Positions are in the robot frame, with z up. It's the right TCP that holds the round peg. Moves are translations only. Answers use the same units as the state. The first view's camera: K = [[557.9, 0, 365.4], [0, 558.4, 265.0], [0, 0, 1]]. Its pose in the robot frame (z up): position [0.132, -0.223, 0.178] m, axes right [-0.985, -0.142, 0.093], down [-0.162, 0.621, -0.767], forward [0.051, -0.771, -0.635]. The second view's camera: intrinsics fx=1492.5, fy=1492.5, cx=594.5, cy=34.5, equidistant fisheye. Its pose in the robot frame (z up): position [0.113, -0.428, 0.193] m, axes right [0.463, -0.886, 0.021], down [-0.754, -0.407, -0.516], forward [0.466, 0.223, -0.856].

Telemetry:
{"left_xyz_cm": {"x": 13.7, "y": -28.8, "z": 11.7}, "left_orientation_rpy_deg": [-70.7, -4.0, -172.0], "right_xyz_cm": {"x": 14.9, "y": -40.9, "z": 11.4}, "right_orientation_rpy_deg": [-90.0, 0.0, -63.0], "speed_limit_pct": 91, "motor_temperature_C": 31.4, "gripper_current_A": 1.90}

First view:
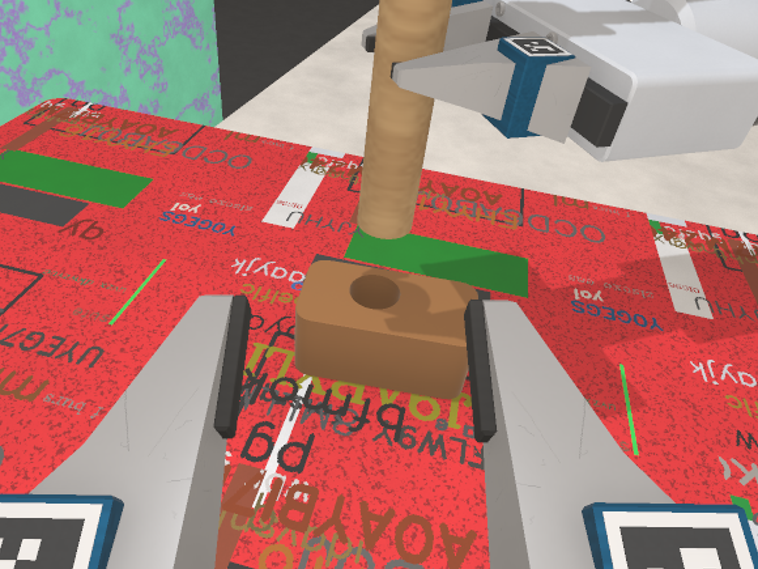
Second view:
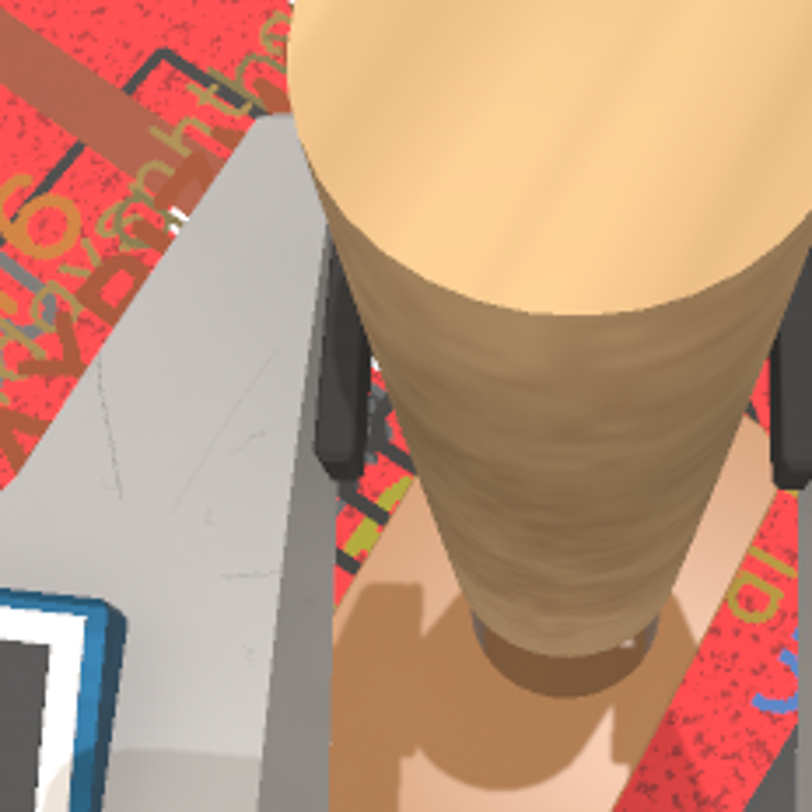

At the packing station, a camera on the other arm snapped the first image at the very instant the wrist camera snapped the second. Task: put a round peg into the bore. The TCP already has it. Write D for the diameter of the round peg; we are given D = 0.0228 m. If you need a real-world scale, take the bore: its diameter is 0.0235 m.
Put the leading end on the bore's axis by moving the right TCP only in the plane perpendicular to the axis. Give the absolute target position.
{"x": 14.9, "y": -40.9, "z": 11.4}
